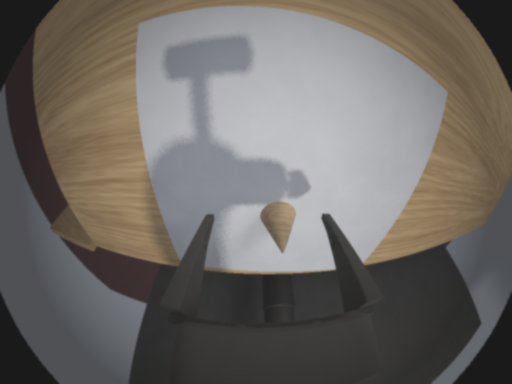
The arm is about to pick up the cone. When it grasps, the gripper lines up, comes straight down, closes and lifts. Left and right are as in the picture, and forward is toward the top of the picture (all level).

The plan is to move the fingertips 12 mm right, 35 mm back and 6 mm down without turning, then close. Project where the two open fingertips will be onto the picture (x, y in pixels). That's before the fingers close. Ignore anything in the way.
[232, 236] and [322, 234]

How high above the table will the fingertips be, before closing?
35 mm

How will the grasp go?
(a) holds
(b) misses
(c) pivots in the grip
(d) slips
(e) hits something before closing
a

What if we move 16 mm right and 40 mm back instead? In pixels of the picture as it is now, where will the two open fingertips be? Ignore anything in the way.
[235, 244] and [325, 241]

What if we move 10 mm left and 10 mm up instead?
[200, 223] and [314, 223]

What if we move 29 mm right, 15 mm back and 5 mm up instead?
[247, 232] and [345, 229]

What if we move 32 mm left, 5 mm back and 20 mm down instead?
[189, 205] and [283, 205]

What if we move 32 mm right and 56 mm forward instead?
[248, 157] and [369, 162]

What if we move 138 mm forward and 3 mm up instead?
[192, 37] and [353, 45]

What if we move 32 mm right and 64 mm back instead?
[251, 257] and [331, 253]

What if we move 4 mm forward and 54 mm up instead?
[199, 267] and [341, 263]
